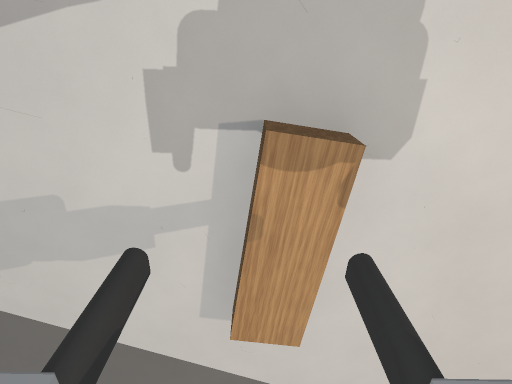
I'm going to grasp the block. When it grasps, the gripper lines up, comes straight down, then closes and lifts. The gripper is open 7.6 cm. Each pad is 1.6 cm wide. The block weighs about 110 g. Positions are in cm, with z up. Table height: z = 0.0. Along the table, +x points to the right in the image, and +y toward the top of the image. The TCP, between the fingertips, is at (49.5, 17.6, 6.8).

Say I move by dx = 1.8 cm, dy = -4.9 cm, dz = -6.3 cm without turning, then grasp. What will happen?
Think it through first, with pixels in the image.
Open fingertips: (221, 261) and (334, 263)
Their height above the table: 0.5 cm
Way in: clear.
The fingers overlap it by 2.1 cm from their tips.
Width at the pads: 4.8 cm
Once gripped, the pads press on it about 5° from head-on.
Weight: about 110 g
Center of mass: (283, 246), 1.9 cm horizontally from the middle of where it's gripped
The pads can hold that.
Answer: It's held firmly, and lifts cleanly.
